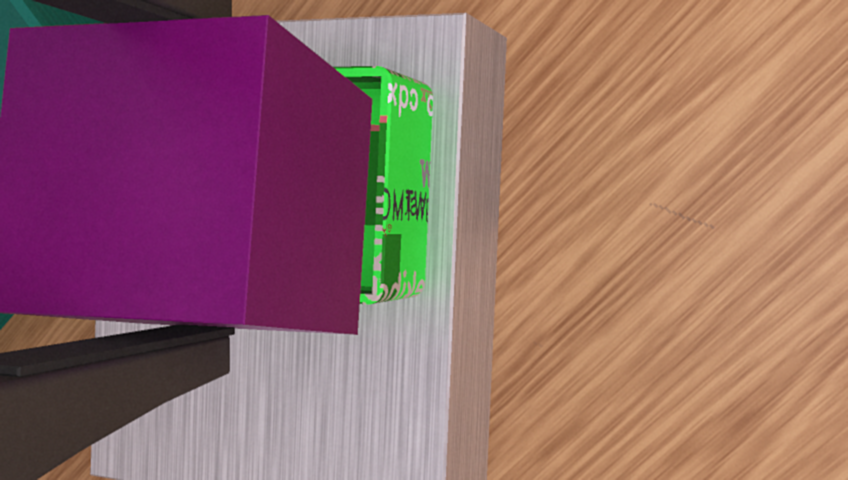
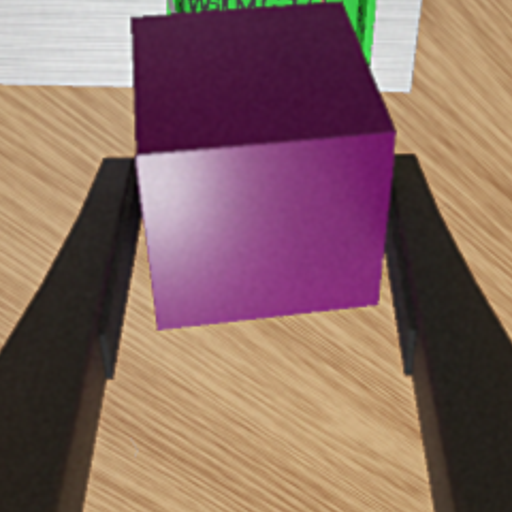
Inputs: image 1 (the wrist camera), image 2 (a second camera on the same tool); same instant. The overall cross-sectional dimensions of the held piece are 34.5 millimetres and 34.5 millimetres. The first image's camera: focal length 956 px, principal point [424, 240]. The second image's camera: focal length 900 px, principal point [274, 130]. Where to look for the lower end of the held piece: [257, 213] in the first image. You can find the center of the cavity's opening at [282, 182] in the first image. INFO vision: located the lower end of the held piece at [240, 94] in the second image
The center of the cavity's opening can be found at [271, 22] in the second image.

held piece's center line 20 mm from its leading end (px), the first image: [188, 190]
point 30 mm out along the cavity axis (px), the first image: [170, 172]
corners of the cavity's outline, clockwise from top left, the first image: [198, 78], [381, 75], [372, 294], [191, 280]
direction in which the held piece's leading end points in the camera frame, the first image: [0.28, 0.13, 0.95]
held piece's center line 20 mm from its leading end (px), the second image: [255, 168]
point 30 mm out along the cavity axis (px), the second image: [272, 103]
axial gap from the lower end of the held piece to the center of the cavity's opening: 16.9 mm
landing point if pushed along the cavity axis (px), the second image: [242, 50]
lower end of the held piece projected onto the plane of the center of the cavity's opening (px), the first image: [312, 215]
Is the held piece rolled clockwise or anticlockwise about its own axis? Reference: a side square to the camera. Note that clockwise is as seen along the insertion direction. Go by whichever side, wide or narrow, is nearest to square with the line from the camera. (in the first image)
anticlockwise
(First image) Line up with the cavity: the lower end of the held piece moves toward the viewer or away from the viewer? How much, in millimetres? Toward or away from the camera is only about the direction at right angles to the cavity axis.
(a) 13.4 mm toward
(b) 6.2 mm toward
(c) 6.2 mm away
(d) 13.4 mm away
c
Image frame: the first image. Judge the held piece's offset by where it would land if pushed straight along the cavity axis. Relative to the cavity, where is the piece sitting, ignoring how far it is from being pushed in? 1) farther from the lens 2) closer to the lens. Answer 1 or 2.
2
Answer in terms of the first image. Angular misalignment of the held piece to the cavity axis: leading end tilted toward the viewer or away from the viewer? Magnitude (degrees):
away, 6°
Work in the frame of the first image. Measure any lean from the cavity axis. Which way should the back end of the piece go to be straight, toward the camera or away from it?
Away from the camera, by 6°.
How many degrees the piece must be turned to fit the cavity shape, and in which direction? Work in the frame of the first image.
2° clockwise
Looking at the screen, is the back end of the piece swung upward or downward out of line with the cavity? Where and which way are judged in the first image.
upward
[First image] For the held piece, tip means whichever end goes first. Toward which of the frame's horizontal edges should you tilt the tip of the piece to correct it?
Toward the top edge
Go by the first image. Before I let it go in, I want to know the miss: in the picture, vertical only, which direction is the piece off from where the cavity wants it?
Down
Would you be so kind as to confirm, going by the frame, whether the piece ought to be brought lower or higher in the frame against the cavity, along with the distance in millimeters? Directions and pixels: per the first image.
Higher, 5.2 mm
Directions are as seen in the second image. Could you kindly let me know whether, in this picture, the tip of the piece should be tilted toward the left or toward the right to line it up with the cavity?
The tip should be tilted toward the right.
